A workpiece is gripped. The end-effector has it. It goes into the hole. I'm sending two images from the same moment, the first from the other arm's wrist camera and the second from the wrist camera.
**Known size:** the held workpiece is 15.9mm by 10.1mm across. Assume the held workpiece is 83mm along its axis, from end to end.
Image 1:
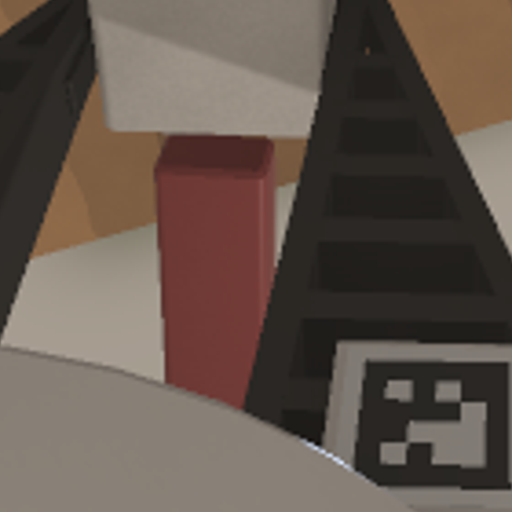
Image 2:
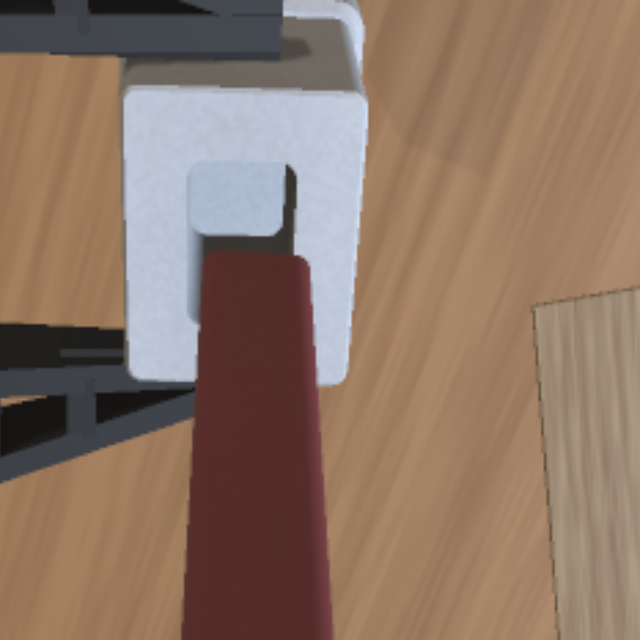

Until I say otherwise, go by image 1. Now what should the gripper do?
Swing the workpiece's rear end 3° right, pivoting on its tip. Move the workpiece 3.2 mm right and 2.0 mm closer to the camera. Then push it straight in.
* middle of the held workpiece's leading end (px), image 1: [215, 151]
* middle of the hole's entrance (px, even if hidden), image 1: [233, 87]
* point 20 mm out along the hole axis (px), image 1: [242, 205]
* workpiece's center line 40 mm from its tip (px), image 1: [221, 366]
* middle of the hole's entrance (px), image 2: [240, 247]
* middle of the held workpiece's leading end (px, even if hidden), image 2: [252, 329]
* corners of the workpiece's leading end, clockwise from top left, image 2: [211, 255], [301, 260], [290, 399], [206, 394]
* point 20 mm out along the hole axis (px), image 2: [242, 330]
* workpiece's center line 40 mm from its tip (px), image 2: [252, 569]
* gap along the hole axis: 11.5 mm
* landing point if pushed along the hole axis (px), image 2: [250, 282]
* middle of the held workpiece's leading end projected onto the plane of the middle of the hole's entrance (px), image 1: [209, 82]
